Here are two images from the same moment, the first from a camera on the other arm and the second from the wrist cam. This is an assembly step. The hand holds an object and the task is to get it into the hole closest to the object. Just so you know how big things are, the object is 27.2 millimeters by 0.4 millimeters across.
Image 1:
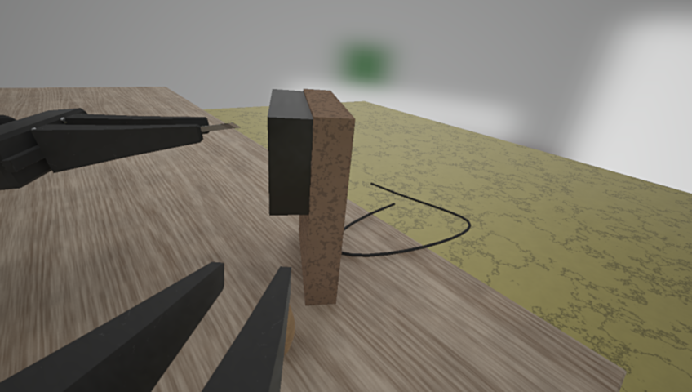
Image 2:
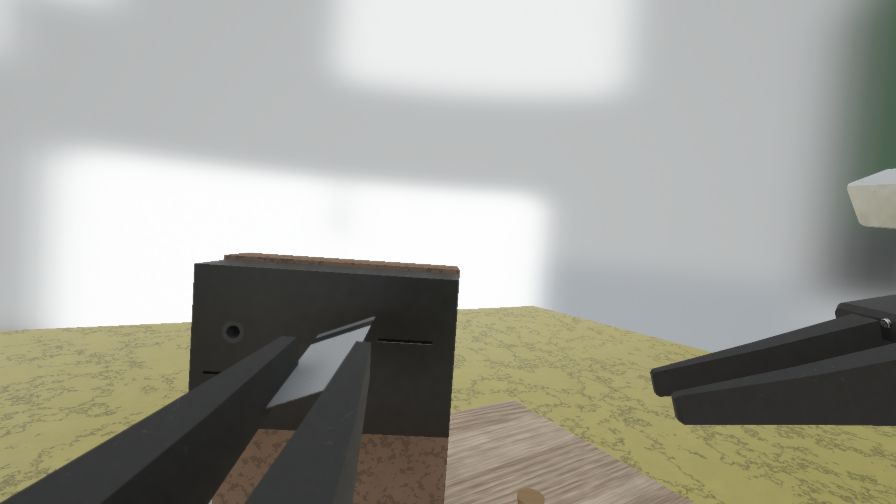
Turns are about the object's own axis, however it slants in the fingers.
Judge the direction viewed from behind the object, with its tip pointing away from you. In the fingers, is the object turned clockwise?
No
